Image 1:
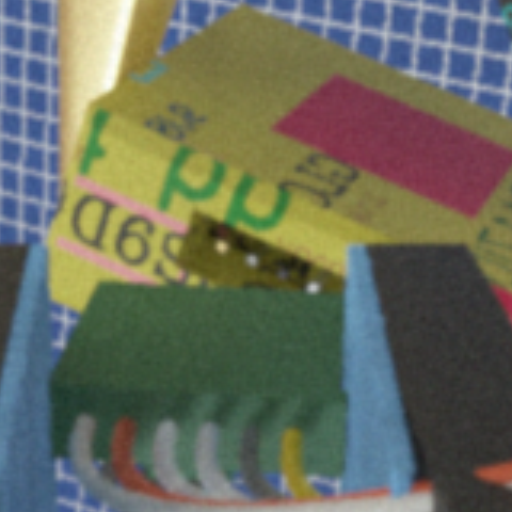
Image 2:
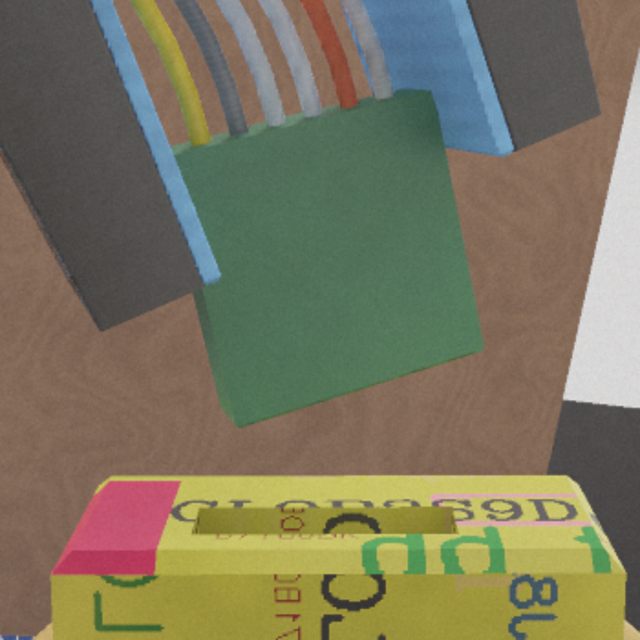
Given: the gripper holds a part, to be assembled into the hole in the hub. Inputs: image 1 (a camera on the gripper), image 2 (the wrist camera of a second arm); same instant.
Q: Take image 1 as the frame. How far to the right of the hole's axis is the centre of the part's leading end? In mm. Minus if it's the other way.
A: -1.9
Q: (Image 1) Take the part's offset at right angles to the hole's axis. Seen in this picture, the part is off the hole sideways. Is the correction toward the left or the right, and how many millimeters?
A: Toward the right, 1.9 mm
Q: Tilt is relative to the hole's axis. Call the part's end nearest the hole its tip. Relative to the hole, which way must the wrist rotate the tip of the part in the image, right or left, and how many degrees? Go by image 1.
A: Right, 13 degrees
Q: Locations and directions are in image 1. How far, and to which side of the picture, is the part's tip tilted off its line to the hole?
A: 13° to the left
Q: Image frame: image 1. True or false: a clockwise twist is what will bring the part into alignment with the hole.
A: True
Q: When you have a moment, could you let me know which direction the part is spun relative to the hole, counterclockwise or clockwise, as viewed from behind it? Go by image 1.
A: Counterclockwise
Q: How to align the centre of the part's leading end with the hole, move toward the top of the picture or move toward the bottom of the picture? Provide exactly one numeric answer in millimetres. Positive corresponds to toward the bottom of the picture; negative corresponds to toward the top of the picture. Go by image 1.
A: 1.5
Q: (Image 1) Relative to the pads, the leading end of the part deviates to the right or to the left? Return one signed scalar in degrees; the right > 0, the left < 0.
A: 8
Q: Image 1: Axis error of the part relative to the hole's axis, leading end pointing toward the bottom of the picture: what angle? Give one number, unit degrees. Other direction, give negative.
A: 0
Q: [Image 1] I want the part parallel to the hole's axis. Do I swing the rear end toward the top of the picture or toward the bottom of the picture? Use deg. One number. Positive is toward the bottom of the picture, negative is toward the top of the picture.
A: 0
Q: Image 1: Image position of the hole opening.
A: [292, 287]
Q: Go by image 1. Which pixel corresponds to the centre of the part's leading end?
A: [225, 316]
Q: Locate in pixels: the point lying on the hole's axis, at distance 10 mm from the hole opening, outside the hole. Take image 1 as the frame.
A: [255, 328]
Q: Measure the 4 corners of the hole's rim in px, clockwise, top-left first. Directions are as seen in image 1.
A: [193, 207], [416, 309], [392, 366], [173, 265]
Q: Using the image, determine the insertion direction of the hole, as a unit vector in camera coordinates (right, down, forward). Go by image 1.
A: [0.35, -0.38, 0.86]
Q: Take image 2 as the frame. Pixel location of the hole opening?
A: [325, 520]
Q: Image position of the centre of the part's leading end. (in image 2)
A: [353, 381]
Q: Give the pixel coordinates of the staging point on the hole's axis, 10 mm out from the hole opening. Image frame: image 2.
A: [325, 402]
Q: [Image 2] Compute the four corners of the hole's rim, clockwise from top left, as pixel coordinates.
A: [199, 507], [452, 506], [459, 534], [190, 534]
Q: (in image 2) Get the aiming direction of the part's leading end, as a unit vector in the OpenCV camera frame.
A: [0.21, 0.96, 0.21]
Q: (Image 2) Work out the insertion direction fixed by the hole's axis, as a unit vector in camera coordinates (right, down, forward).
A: [0.00, 0.99, 0.15]
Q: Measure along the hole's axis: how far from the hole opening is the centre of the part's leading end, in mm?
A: 12.0 mm
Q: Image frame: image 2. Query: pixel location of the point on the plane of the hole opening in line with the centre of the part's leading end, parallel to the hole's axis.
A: [353, 524]
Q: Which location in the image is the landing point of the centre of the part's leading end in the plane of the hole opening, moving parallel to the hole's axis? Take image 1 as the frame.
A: [271, 268]
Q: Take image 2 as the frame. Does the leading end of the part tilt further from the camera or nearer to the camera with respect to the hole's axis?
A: Further
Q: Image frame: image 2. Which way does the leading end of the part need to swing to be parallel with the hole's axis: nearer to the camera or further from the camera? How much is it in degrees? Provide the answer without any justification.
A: Nearer, 4 degrees
